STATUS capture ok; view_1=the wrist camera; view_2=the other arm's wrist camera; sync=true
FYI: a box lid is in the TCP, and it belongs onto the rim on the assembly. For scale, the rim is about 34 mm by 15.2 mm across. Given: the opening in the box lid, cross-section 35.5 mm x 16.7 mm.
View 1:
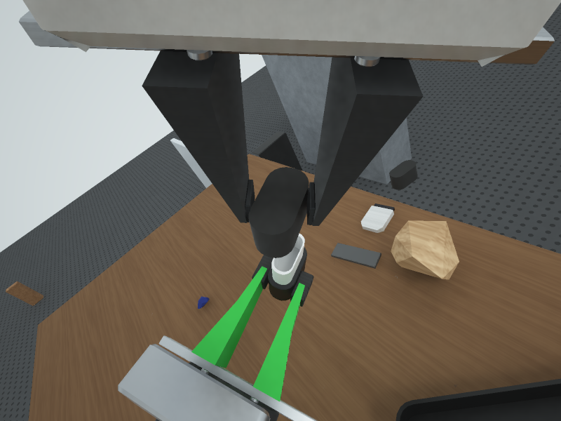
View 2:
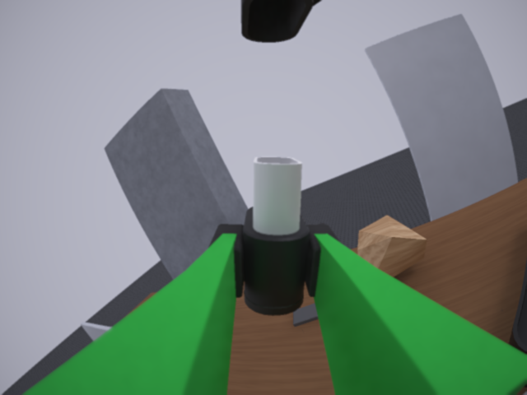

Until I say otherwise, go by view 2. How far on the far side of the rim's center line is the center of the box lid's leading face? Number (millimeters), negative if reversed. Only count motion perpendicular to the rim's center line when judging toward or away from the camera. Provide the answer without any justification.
-7.8
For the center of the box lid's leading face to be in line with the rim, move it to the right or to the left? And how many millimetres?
Right, 1.3 mm
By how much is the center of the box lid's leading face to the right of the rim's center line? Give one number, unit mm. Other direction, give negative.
-1.3
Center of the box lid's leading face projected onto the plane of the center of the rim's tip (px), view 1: (281, 260)
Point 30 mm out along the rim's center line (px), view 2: (277, 76)
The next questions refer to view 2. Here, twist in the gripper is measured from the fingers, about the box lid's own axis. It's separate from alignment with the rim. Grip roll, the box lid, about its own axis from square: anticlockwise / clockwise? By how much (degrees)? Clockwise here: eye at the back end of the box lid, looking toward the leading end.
Clockwise, 18.2°
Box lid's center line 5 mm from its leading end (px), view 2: (272, 9)
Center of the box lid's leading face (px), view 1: (281, 224)
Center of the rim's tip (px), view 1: (288, 252)
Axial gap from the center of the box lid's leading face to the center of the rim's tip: 48.4 mm
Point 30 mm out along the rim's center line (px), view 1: (289, 231)
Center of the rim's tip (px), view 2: (275, 159)
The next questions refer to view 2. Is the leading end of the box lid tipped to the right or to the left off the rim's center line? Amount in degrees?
Right, 2.6°
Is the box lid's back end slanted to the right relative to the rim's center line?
No
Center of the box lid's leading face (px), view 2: (273, 21)
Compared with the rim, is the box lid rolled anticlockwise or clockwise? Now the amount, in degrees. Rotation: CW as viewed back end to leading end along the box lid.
Anticlockwise, 4.4°
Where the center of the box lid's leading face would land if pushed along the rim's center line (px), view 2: (271, 161)
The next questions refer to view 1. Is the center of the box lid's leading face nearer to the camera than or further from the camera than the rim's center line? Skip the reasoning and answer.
Nearer
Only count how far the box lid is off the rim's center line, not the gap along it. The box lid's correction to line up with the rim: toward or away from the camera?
Away
